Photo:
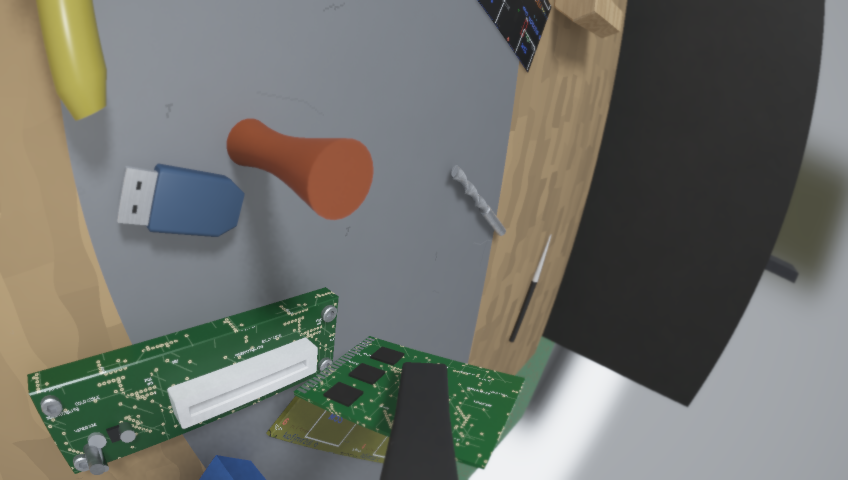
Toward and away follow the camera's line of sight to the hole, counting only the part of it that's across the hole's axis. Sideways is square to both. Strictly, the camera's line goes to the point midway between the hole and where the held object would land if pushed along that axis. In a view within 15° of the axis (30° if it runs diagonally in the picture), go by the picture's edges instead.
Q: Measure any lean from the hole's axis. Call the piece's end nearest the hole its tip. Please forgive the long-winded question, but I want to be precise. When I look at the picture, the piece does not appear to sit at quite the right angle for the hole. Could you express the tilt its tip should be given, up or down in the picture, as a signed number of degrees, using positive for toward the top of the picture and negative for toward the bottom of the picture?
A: +16.0°
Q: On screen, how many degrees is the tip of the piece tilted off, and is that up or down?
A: 16.0°, down
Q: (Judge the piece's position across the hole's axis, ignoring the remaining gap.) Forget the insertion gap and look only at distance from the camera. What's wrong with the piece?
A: Too far from the camera.
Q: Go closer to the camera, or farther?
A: Closer.
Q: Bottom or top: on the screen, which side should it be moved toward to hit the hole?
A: bottom
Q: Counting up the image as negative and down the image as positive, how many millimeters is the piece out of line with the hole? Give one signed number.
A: -27.9 mm
